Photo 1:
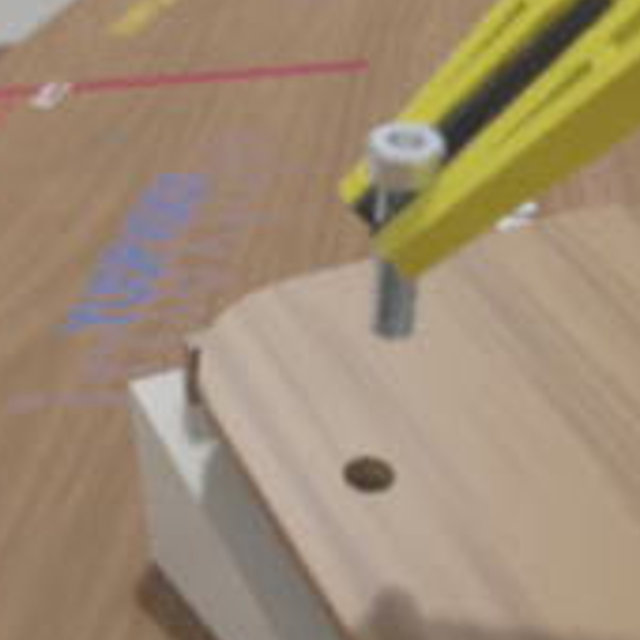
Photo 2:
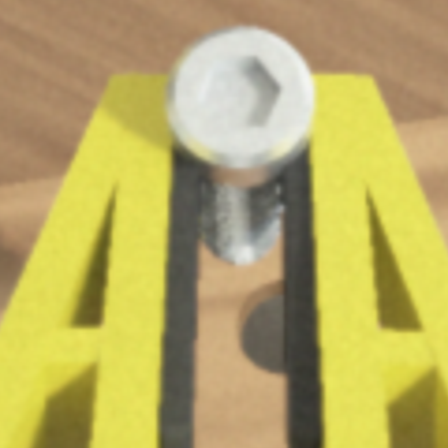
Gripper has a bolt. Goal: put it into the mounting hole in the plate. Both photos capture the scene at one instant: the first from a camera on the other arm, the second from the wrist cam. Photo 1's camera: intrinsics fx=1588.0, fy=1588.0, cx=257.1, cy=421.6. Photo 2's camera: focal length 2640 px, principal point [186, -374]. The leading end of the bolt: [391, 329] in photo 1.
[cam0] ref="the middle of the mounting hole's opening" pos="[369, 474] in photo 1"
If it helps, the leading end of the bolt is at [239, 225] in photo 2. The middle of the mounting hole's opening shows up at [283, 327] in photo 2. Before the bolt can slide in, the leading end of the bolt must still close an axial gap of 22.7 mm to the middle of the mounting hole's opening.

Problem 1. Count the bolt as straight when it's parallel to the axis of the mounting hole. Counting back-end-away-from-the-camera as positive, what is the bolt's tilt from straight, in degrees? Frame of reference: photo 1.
4.5 degrees
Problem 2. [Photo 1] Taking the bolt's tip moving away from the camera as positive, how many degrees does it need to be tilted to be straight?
4.5°
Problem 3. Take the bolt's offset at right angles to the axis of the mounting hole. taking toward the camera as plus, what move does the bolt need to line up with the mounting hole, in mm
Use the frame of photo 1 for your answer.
-0.8 mm
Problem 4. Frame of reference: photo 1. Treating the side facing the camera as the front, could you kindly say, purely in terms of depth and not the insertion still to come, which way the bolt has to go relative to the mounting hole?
Toward the back
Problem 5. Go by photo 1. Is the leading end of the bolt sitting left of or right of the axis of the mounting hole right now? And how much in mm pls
right, 0.5 mm
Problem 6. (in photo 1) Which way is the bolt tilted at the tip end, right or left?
Right
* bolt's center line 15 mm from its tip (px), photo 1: [400, 207]
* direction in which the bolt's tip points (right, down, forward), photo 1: [-0.01, 0.79, 0.61]
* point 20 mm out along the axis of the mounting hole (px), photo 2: [259, 237]
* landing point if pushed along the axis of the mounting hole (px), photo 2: [268, 328]
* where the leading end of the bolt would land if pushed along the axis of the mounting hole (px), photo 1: [372, 480]
